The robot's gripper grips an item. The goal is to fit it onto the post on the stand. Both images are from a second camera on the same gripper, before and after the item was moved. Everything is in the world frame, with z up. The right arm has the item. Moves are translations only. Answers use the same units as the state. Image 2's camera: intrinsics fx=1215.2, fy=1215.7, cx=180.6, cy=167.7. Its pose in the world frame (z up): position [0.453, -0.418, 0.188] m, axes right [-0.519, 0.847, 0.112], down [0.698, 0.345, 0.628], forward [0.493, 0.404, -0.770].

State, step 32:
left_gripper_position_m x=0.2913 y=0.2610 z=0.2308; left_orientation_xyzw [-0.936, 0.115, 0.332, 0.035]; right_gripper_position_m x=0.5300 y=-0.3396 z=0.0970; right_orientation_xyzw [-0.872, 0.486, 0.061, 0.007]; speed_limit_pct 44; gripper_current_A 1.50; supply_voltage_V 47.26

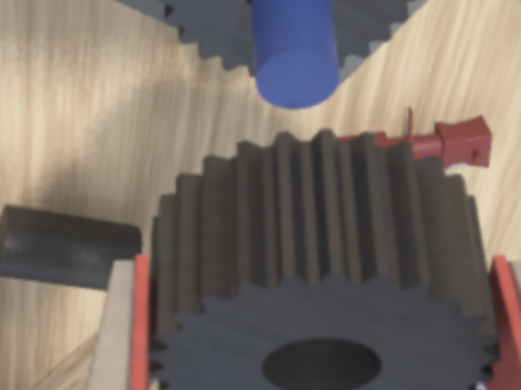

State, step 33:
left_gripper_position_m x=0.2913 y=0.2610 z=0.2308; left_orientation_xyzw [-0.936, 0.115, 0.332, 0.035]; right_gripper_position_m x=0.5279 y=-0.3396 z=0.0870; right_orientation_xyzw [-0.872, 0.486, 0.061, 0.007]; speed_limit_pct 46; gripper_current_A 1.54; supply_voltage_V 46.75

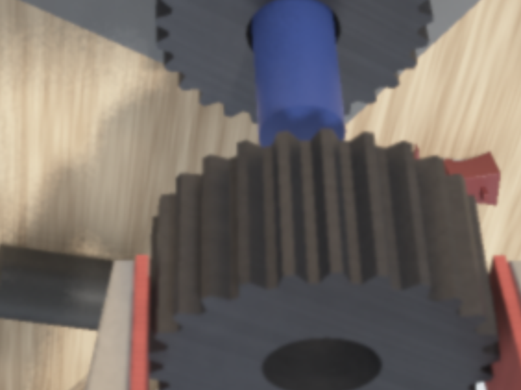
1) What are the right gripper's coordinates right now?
x=0.5279 y=-0.3396 z=0.0870

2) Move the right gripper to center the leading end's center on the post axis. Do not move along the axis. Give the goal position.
x=0.5295 y=-0.3387 z=0.0867
